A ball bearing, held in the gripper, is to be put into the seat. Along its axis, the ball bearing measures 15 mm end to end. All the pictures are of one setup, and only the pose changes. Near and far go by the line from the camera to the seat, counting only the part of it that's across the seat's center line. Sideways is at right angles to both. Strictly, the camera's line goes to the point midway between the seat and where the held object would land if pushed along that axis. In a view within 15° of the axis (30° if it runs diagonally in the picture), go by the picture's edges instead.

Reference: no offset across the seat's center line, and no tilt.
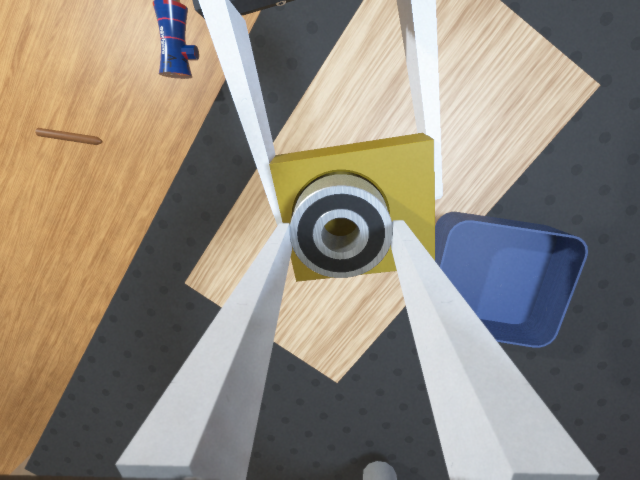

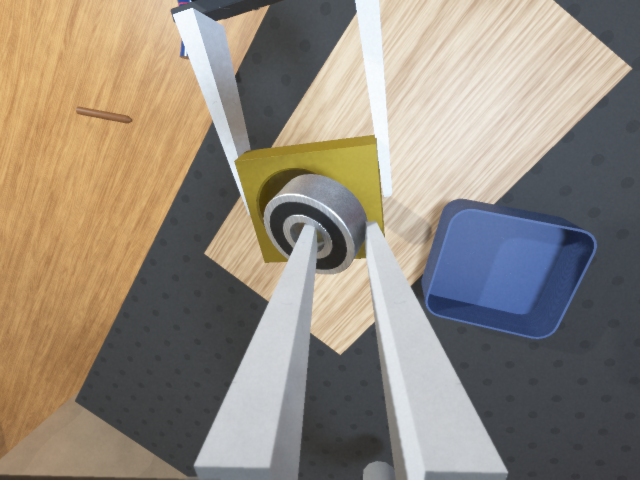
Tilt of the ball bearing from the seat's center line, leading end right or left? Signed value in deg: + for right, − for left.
+11.6

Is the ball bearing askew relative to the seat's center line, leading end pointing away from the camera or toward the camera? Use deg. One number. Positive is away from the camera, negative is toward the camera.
-16.8

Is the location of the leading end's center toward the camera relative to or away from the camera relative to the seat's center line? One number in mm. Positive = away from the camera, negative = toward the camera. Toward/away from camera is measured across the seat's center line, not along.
-13.3

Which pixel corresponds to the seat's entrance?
(298, 209)

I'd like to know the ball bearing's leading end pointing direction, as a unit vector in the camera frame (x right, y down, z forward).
[0.44, -0.62, 0.65]
